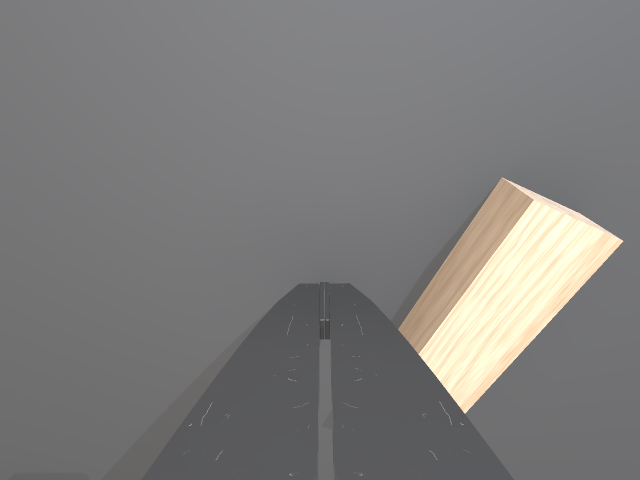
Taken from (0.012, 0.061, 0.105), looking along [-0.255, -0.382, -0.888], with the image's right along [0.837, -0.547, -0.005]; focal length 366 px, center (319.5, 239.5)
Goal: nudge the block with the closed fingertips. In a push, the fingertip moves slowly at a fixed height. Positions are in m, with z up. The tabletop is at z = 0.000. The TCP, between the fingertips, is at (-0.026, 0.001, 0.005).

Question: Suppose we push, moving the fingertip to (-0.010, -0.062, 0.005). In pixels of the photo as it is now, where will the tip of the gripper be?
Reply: (447, 386)

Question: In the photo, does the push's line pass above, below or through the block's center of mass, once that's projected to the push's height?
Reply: Below it

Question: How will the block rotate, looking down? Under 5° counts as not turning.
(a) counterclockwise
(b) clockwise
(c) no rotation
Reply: a
